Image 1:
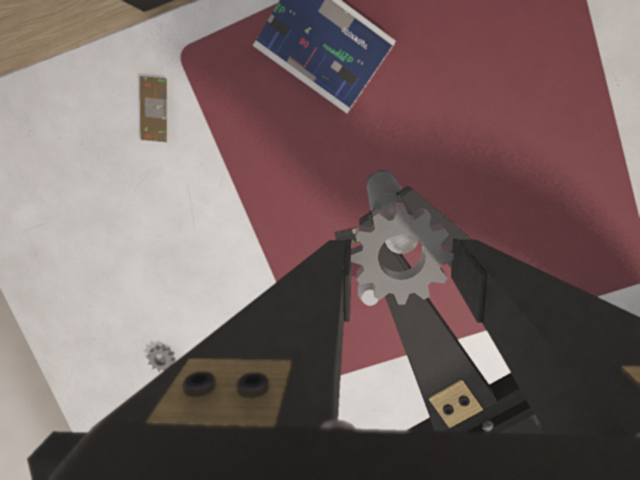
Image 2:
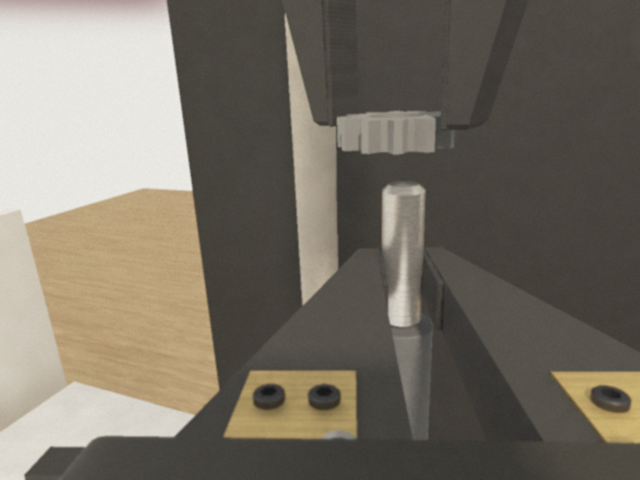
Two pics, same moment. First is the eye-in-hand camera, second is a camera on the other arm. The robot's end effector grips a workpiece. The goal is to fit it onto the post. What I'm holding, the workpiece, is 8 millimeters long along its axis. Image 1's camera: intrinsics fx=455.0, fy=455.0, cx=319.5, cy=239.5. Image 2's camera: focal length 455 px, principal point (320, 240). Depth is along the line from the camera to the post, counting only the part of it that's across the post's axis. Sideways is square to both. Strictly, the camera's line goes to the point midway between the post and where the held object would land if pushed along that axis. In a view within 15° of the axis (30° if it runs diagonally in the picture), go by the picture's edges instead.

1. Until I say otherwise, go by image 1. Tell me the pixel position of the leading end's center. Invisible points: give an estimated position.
(399, 250)

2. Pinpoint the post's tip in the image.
(402, 238)

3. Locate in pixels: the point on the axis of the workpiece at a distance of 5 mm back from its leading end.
(400, 254)

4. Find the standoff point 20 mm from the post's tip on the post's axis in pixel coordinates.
(408, 254)

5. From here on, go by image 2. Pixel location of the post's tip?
(403, 183)

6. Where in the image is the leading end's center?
(396, 145)

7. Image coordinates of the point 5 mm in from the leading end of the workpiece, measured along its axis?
(396, 127)

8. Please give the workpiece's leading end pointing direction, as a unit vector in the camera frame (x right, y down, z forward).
[0.04, 0.94, 0.33]

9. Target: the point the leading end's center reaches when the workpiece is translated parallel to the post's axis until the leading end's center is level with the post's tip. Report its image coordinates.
(395, 184)

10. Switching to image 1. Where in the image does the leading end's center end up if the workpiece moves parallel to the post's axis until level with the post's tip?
(396, 241)

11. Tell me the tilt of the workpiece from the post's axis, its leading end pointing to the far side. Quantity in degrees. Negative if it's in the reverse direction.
0
